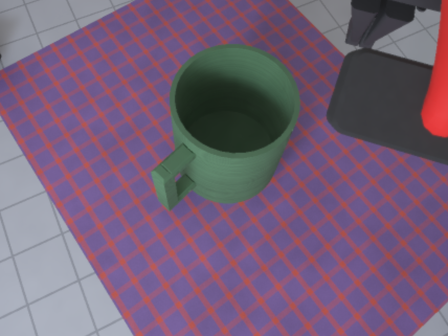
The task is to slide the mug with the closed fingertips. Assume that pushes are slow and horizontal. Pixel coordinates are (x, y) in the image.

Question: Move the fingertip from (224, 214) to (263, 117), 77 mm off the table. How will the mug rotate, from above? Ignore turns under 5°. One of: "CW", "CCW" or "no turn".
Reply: CCW
